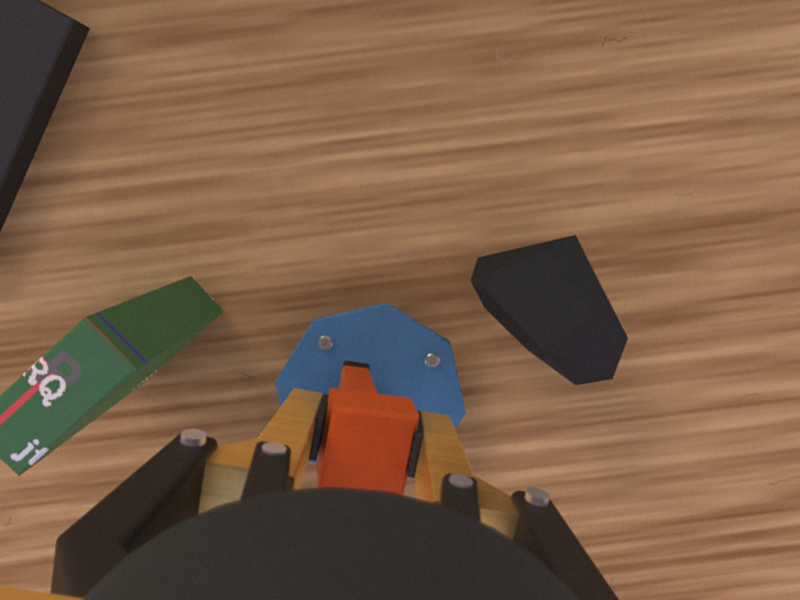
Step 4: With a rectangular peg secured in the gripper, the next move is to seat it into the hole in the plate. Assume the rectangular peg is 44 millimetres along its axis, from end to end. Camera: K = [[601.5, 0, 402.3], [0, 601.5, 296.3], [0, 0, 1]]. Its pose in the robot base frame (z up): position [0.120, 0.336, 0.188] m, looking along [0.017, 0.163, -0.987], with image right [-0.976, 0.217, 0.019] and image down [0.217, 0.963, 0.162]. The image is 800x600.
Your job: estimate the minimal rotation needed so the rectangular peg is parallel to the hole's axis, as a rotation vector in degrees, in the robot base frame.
[4, 8, 0]

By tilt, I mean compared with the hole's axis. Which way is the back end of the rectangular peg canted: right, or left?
It's canted right.

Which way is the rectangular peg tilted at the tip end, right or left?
Left

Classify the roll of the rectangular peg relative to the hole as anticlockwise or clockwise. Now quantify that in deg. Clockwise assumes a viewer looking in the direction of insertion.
1° clockwise

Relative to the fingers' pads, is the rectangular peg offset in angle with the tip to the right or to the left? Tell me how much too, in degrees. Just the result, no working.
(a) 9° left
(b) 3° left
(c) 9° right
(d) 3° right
a

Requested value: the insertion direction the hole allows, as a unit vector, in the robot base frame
[0.00, 0.00, -1.00]

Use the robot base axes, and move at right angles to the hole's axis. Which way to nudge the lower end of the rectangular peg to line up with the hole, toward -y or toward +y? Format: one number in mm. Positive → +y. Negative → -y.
0.2

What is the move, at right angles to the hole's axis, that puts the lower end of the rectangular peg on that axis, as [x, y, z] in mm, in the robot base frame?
[-0.1, 0.2, 0.0]

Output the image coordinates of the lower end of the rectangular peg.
(351, 389)

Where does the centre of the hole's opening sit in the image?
(353, 385)

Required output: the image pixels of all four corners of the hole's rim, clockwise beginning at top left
(343, 359), (370, 364), (362, 410), (336, 406)

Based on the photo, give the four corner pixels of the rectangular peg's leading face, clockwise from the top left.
(343, 365), (368, 368), (360, 414), (334, 411)

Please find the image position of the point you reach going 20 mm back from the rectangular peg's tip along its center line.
(358, 414)

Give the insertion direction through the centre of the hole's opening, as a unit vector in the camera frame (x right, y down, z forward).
[-0.02, -0.16, 0.99]

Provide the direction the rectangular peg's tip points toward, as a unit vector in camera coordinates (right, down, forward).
[-0.18, -0.19, 0.97]

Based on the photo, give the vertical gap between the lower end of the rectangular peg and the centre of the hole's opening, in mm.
5.1

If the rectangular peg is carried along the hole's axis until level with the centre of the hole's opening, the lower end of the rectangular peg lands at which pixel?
(352, 384)

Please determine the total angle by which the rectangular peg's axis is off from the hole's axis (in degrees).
9
